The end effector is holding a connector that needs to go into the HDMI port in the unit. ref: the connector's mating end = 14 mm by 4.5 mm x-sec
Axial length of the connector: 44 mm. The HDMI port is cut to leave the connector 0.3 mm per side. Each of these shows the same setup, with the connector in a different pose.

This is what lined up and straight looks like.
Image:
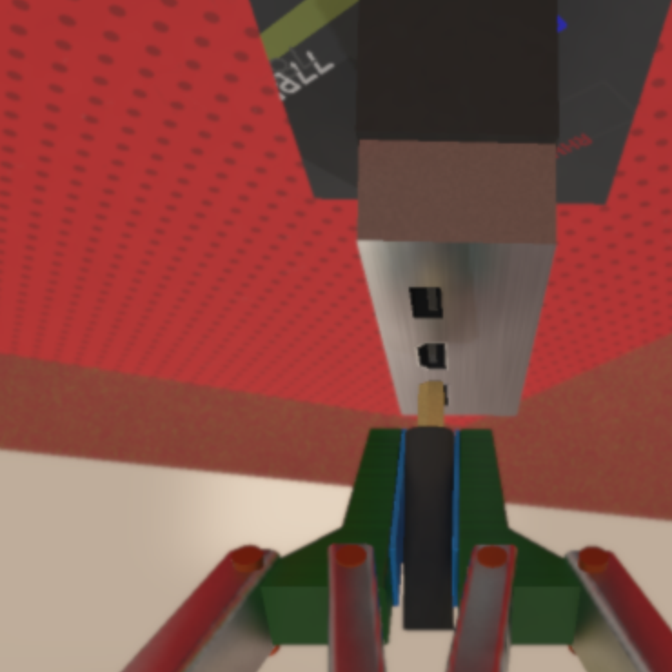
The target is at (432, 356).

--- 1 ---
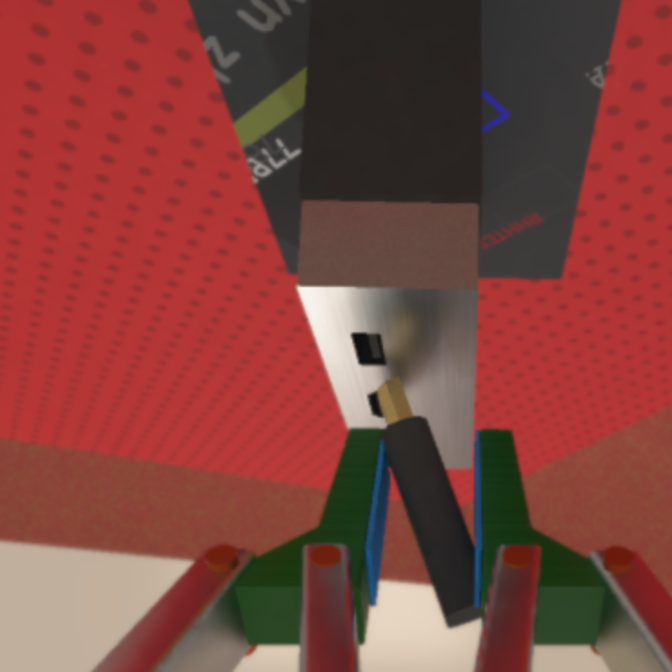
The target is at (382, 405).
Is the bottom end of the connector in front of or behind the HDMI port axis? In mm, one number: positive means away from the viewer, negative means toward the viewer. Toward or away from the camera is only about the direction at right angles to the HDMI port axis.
-11.2
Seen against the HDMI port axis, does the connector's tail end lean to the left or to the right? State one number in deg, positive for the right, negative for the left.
+20
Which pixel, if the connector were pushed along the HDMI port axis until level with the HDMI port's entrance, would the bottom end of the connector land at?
(390, 382)

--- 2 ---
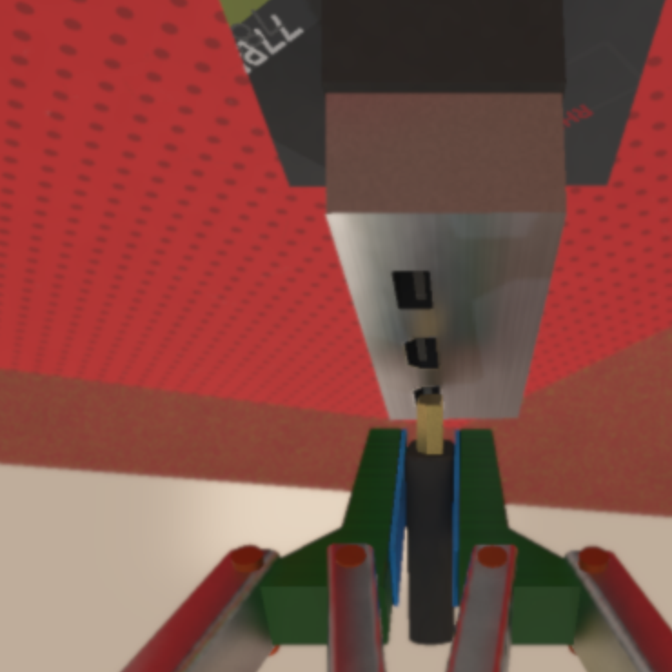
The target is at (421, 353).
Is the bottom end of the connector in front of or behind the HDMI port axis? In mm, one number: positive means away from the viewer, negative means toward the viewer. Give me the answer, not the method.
+14.3
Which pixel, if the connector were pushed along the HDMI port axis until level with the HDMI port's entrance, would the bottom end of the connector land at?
(429, 381)

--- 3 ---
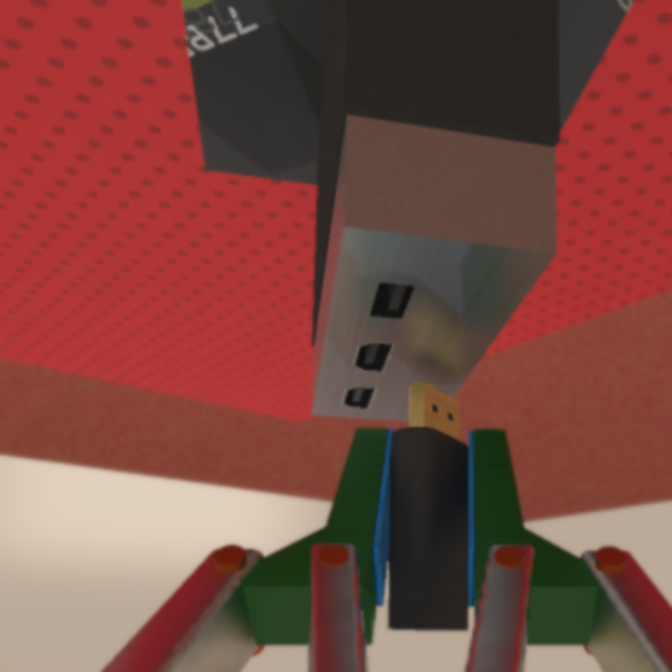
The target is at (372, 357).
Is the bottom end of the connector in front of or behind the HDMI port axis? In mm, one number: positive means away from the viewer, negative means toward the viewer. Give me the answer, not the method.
+10.0
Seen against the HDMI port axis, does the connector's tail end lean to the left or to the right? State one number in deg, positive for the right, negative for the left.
0
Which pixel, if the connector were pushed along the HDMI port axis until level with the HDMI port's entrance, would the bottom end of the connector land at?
(432, 377)

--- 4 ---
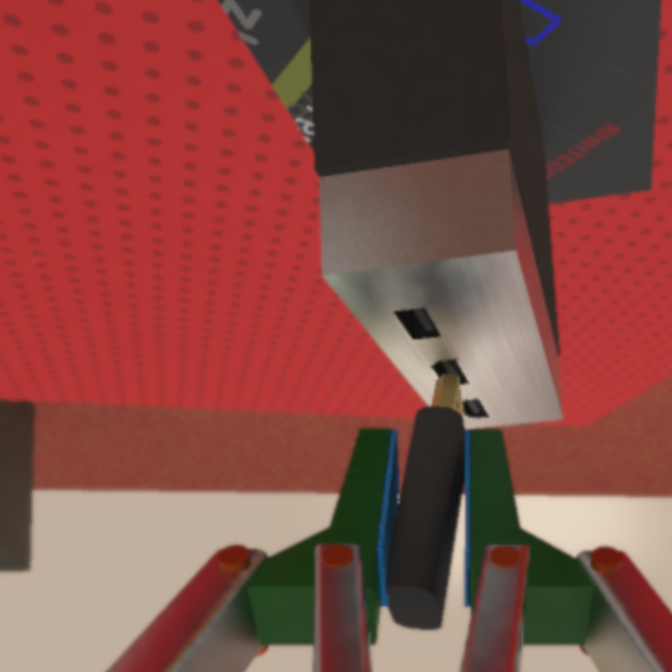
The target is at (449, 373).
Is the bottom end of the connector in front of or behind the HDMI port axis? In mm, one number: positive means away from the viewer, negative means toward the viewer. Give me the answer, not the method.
+2.7
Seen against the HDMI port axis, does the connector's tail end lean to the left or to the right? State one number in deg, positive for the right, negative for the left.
-11
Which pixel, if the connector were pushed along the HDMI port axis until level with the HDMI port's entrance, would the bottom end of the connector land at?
(449, 378)

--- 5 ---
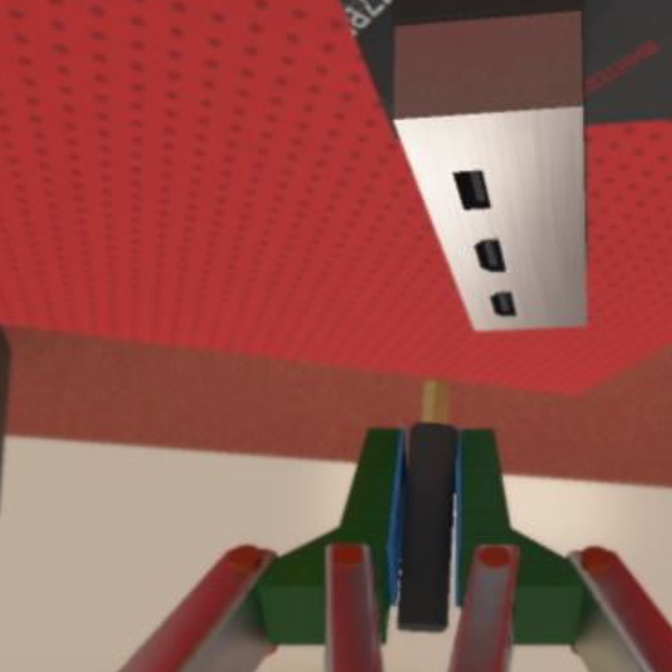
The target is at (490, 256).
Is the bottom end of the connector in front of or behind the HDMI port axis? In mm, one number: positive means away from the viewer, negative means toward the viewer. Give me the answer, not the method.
-2.5
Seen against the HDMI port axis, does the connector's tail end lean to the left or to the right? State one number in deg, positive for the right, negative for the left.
-3
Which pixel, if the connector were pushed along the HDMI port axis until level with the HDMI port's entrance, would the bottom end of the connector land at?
(437, 249)

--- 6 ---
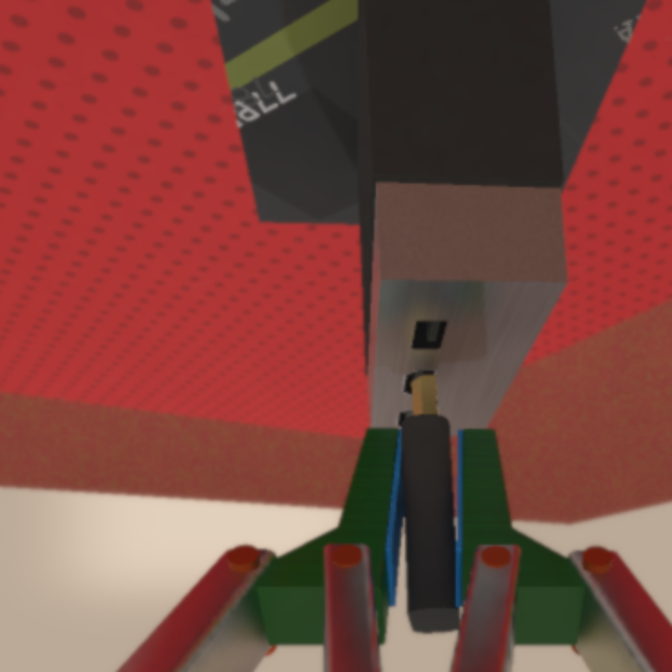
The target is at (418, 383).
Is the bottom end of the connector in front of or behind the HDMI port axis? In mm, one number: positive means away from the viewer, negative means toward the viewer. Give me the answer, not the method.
-3.3
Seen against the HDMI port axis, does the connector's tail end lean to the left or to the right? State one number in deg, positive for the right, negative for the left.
0
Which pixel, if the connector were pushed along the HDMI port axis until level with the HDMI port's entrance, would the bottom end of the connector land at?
(424, 377)

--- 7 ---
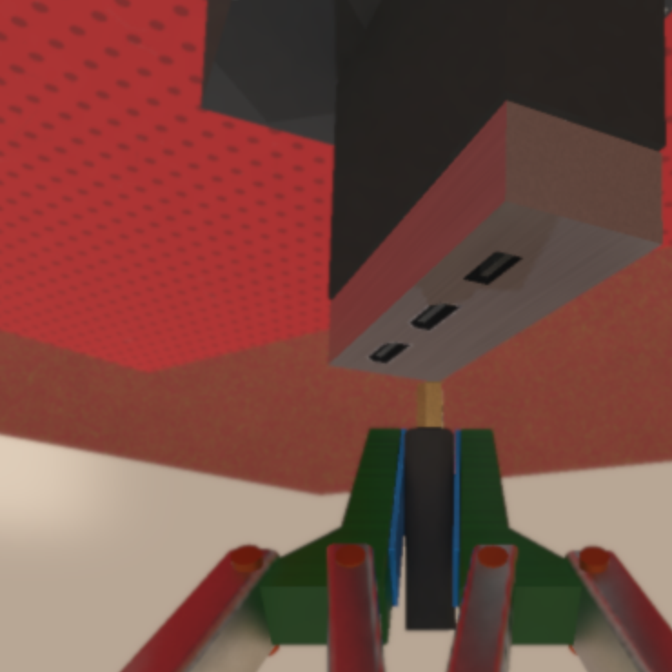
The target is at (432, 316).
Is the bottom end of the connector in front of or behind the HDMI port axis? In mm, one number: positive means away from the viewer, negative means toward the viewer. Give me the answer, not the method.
+0.2
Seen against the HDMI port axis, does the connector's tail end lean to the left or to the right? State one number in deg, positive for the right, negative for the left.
+2
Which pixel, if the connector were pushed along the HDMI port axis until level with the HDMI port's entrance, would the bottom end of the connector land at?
(431, 316)
